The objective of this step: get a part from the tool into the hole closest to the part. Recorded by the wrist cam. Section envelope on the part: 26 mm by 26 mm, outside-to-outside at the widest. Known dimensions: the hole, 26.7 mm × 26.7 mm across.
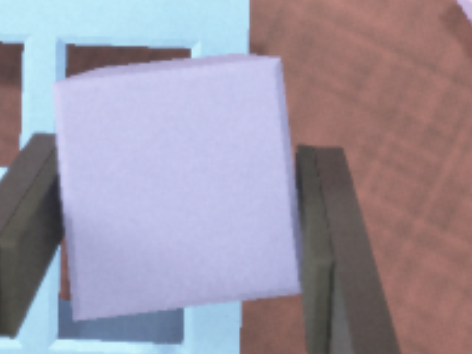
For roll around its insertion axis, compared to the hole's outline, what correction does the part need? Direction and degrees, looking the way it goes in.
Clockwise 8°
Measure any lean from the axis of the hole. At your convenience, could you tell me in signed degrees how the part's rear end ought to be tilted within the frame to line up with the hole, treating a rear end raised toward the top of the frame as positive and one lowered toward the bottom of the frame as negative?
-6°
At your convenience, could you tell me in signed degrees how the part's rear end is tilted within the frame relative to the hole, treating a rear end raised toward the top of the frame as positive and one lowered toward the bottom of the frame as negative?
+6°
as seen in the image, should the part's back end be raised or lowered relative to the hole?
it should be lowered.
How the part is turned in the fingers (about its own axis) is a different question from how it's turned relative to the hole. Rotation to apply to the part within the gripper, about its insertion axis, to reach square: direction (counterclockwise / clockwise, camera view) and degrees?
clockwise, 9°
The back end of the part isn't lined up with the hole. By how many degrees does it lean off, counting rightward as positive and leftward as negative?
+5°
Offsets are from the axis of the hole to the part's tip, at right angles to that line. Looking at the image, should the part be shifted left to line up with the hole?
Yes
